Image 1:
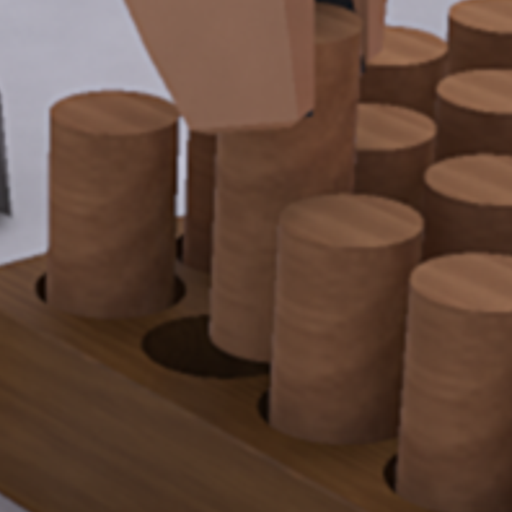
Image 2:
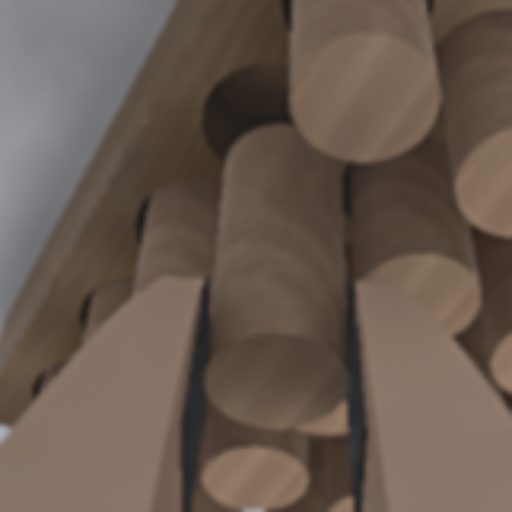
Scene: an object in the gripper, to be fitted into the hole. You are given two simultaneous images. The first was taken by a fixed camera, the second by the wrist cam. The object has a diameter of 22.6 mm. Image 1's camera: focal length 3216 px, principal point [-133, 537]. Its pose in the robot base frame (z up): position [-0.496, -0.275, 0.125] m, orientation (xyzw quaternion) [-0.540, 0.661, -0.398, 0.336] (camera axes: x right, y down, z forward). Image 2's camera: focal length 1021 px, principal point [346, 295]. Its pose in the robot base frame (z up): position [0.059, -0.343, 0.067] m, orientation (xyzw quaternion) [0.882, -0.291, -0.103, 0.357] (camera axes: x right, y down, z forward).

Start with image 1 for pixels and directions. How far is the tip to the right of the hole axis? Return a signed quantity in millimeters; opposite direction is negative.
+9.4

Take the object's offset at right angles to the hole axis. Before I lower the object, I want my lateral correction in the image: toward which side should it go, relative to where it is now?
The left.

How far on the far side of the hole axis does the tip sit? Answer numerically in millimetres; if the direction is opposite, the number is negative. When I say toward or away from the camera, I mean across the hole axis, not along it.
-1.2

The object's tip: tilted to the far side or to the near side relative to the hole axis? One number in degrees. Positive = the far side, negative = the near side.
0

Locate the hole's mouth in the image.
[220, 345]

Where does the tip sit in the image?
[277, 335]

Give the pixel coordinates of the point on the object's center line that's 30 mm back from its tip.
[285, 167]

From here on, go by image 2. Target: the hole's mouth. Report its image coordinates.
[272, 124]

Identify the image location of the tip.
[283, 172]

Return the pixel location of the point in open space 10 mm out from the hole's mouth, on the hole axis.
[270, 155]

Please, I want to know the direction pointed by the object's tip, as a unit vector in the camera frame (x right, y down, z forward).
[-0.03, -0.69, 0.72]

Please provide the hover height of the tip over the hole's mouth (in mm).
2.9 mm

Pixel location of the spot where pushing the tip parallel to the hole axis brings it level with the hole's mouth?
[283, 164]

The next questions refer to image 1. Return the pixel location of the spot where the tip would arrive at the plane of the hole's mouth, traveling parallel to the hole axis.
[276, 350]
